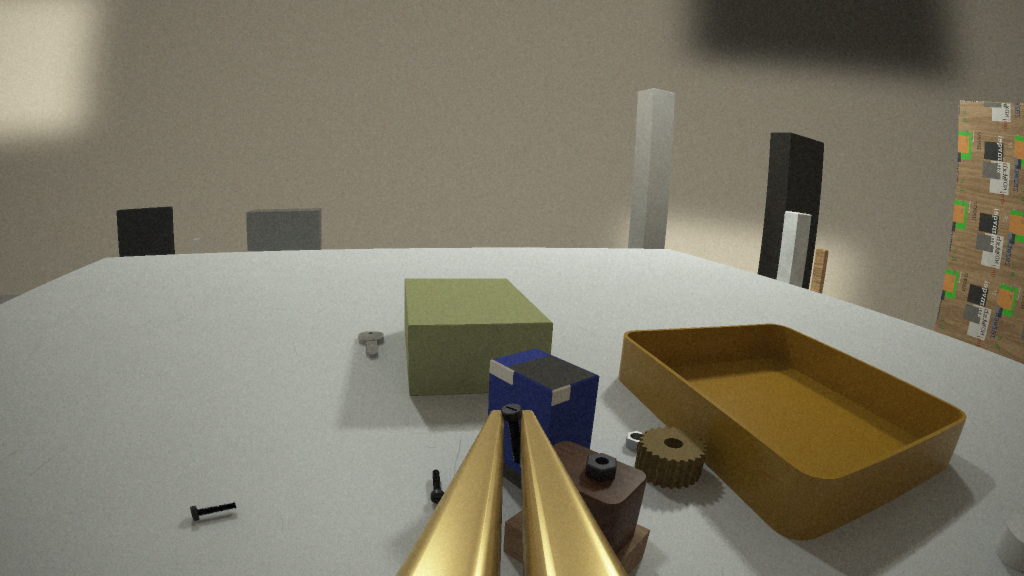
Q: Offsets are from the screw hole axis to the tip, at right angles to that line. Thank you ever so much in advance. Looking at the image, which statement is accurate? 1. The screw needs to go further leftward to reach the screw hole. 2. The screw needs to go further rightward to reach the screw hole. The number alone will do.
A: 2
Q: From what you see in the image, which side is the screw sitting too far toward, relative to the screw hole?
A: The left
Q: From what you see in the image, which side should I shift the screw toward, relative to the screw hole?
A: The right
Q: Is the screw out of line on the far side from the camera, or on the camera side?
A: On the camera side, 5.2 mm.
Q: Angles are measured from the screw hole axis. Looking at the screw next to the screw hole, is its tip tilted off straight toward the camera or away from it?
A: Its tip is tilted off away from the camera.
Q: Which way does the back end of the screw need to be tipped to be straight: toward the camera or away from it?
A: The back end needs to be tipped away from the camera.
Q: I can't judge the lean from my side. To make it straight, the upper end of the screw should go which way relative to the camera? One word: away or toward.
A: away
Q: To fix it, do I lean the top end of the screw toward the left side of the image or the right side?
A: Right side
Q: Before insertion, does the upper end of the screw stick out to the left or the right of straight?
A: left
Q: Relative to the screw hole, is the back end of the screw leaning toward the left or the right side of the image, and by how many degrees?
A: Toward the left side, 9 degrees
